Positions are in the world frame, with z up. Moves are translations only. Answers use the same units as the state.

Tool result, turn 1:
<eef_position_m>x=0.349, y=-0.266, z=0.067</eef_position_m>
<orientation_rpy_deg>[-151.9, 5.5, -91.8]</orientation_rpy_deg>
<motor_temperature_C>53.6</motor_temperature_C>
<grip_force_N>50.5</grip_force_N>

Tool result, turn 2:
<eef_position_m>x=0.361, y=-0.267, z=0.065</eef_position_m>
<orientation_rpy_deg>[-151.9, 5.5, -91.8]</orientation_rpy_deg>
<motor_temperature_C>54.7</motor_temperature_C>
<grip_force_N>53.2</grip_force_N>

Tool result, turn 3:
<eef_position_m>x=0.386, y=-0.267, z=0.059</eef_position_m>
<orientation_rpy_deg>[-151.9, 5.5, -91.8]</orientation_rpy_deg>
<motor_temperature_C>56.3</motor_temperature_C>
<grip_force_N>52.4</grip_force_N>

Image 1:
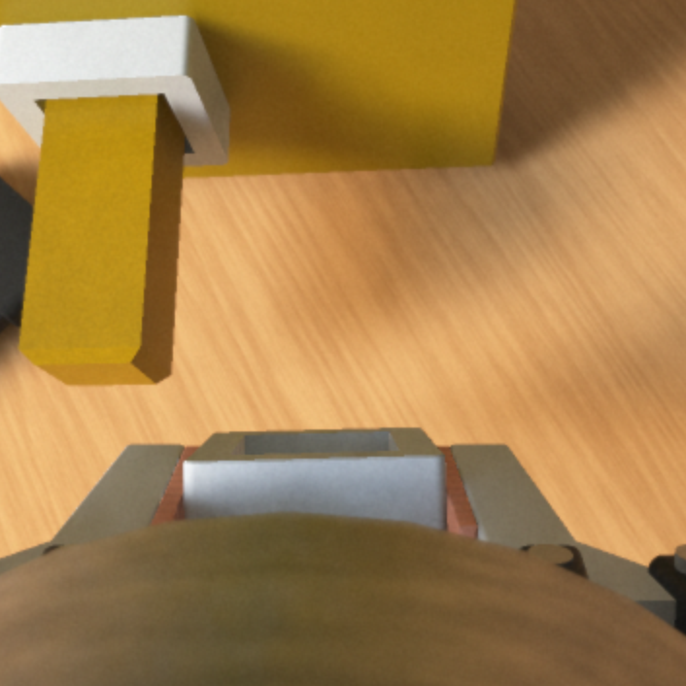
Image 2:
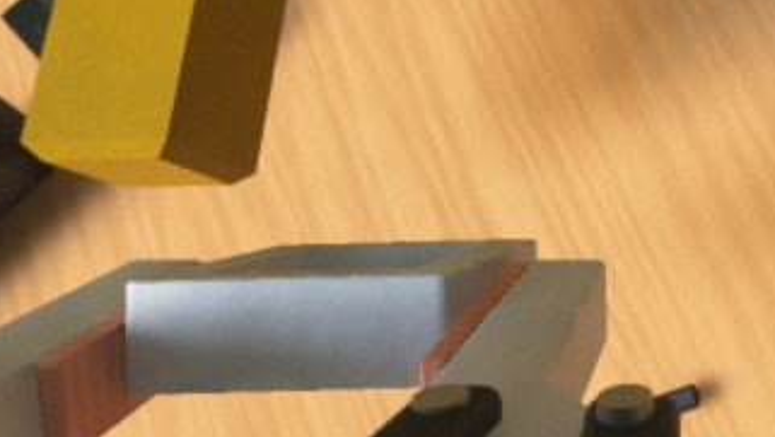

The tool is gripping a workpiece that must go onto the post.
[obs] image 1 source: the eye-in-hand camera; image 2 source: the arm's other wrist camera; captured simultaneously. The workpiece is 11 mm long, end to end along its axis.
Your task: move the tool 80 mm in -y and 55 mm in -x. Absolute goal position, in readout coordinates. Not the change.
x=0.331, y=-0.347, z=0.059
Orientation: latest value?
[-151.9, 5.5, -91.8]
